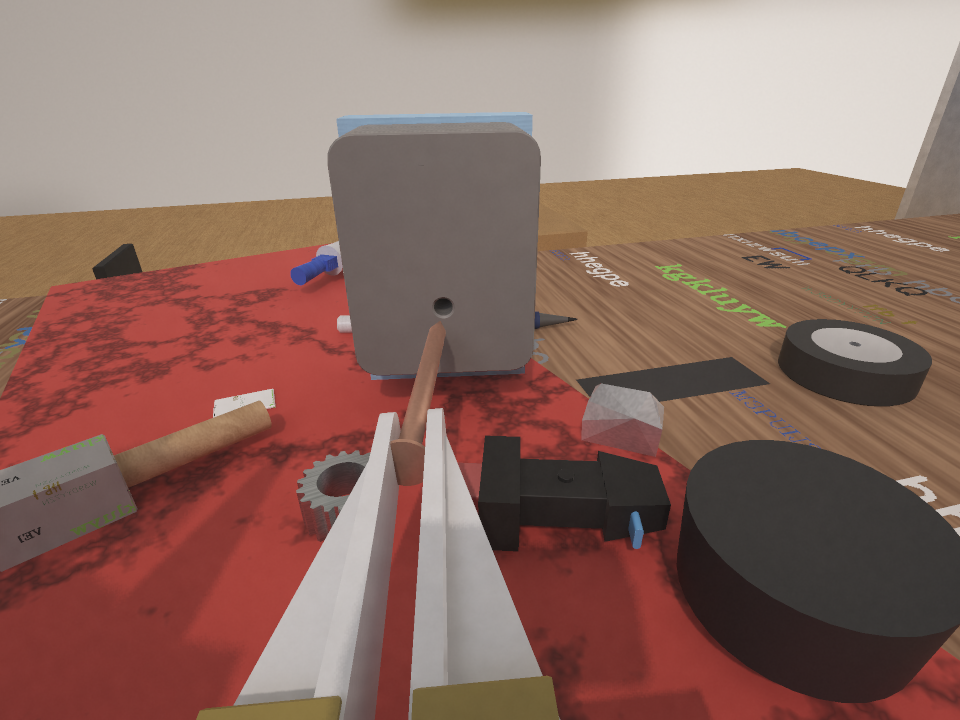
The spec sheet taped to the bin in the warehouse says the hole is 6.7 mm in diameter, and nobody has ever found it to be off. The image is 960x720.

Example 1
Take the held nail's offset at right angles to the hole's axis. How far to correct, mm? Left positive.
-1 mm
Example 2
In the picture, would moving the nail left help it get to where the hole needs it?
No
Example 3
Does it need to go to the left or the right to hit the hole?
right
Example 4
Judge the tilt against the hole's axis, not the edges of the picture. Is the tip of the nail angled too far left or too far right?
Too far right
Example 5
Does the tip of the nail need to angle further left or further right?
Further left
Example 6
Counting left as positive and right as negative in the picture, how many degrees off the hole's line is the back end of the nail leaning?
5°
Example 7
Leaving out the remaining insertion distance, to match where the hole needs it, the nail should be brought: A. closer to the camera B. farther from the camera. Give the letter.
A
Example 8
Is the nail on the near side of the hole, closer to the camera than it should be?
No
